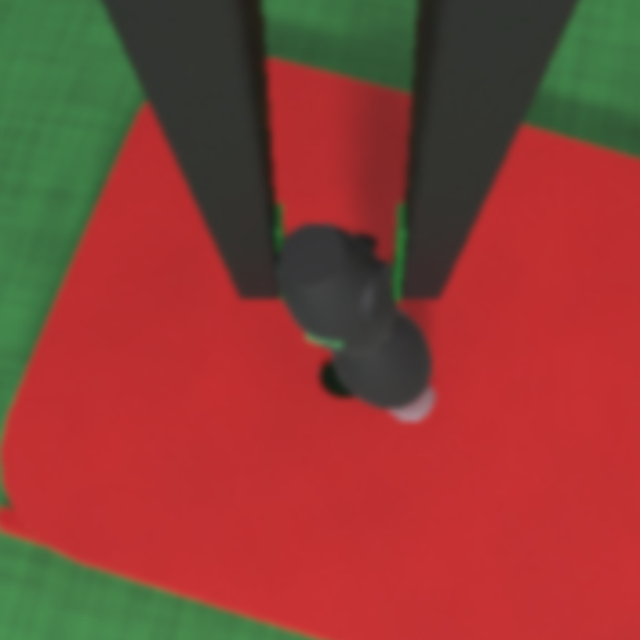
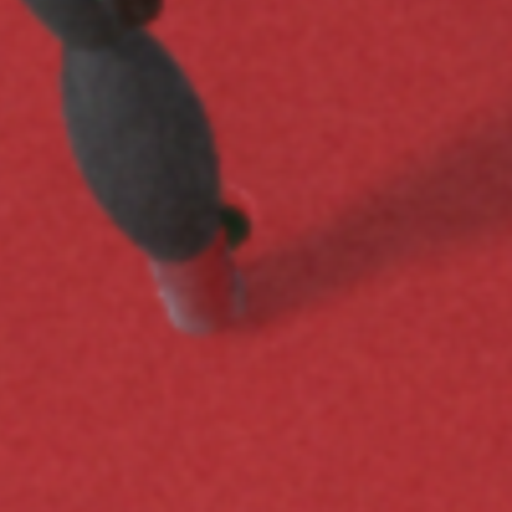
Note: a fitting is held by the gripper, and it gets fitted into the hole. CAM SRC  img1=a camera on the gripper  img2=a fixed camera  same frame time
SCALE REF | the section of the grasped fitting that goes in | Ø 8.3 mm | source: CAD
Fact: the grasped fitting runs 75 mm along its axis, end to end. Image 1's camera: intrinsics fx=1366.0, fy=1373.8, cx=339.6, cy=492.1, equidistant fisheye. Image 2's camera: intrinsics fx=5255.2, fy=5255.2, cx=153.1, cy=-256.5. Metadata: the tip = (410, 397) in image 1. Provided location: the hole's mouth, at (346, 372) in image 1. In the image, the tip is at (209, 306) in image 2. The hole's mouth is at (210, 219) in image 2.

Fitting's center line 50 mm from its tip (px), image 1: (353, 313)
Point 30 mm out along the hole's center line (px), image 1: (347, 294)
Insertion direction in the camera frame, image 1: [0.00, 0.31, 0.95]
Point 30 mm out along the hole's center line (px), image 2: (197, 49)
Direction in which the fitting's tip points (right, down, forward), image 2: [0.27, 0.71, 0.65]
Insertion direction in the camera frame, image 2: [0.05, 0.64, 0.76]
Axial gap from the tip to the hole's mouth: 1 mm
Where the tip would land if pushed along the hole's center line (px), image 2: (210, 312)
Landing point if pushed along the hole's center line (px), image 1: (409, 399)
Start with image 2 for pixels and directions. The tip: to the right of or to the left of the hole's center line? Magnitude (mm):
Left, 1 mm
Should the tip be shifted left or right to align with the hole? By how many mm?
Right, 1 mm
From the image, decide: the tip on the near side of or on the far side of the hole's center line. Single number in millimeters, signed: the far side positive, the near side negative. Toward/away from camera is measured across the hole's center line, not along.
-12
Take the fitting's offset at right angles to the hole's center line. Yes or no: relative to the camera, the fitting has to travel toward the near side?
No
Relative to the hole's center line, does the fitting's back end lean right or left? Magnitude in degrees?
Left, 12°
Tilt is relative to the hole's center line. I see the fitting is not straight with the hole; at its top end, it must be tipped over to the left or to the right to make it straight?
It must be tipped to the right.
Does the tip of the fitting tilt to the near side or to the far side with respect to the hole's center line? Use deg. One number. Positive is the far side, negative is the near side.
-8
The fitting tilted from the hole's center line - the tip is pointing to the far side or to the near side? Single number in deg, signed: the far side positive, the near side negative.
-8
